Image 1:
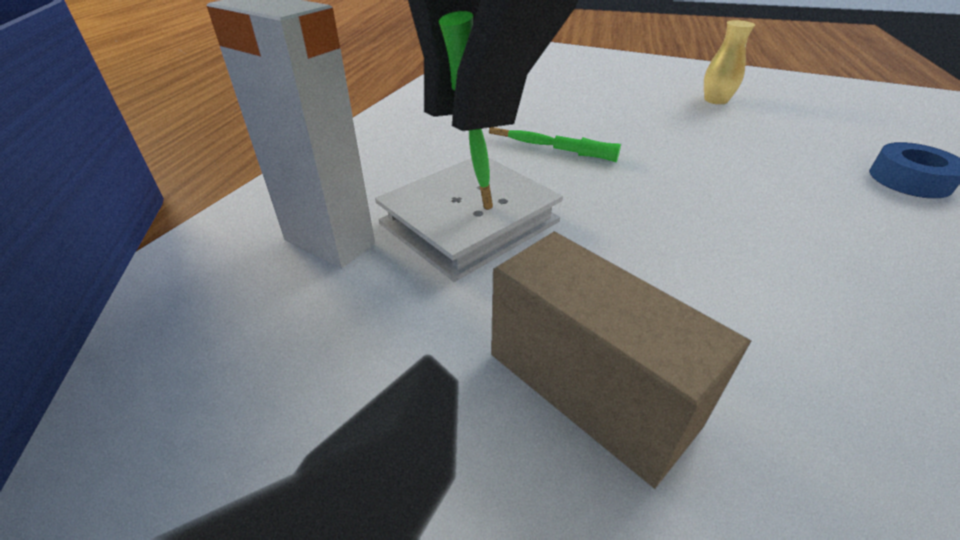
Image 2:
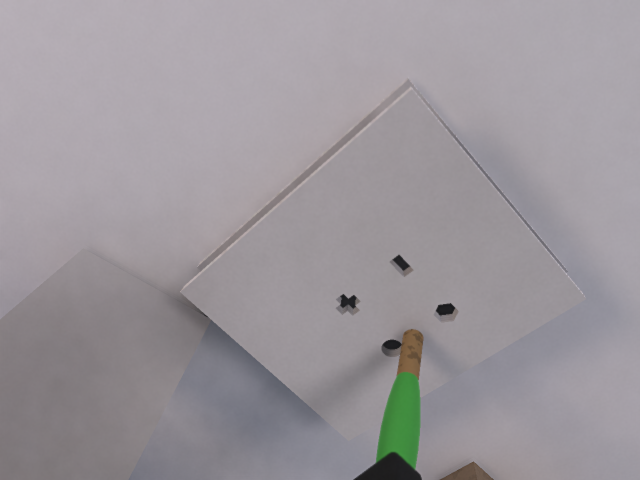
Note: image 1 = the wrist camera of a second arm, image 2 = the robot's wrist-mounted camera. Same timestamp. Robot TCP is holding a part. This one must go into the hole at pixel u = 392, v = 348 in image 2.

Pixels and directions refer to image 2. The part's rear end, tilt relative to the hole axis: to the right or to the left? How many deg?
Left, 9 degrees

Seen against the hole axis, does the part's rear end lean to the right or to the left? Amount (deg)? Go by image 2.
Left, 9 degrees

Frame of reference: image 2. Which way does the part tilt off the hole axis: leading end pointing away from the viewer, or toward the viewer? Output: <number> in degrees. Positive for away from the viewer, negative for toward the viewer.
-7

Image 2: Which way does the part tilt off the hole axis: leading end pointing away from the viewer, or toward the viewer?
Toward

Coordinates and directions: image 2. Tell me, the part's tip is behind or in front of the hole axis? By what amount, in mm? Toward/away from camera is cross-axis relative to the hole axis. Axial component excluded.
In front, 3.1 mm
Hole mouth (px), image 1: (478, 213)
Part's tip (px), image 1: (488, 206)
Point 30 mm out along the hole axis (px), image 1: (477, 136)
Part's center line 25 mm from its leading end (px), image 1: (478, 149)
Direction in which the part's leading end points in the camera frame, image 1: [0.14, 0.66, 0.73]
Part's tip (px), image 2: (413, 336)
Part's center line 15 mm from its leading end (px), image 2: (404, 400)
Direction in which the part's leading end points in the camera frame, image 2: [0.24, -0.54, 0.81]
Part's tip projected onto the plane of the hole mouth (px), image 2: (413, 334)
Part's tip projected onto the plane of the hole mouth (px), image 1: (488, 208)
